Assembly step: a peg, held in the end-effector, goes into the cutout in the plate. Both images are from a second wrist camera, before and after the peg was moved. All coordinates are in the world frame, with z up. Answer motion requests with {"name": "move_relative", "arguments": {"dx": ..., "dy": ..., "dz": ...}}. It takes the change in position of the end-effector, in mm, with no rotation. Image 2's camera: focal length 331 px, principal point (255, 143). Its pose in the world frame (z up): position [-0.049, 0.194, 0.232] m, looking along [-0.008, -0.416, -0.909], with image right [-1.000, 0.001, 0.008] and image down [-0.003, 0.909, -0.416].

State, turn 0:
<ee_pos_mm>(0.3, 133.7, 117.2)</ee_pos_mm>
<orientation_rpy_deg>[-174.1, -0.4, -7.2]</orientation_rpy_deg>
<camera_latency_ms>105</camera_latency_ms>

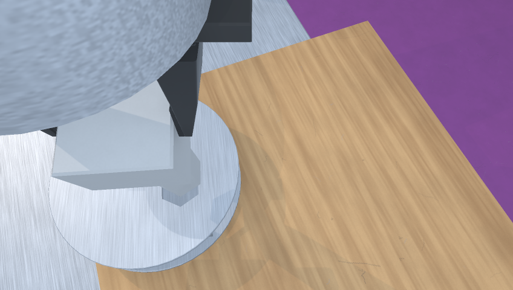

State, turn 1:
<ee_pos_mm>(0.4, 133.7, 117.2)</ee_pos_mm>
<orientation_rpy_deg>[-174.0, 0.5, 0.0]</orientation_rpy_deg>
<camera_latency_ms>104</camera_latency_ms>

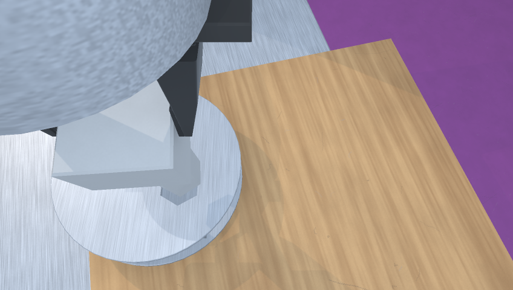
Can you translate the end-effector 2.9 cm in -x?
{"name": "move_relative", "arguments": {"dx": -29.0, "dy": 0.0, "dz": 0.0}}
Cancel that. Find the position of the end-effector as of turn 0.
(0.3, 133.7, 117.2)
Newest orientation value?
[-174.0, 0.5, 0.0]
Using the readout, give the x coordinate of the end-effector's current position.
0.4 mm
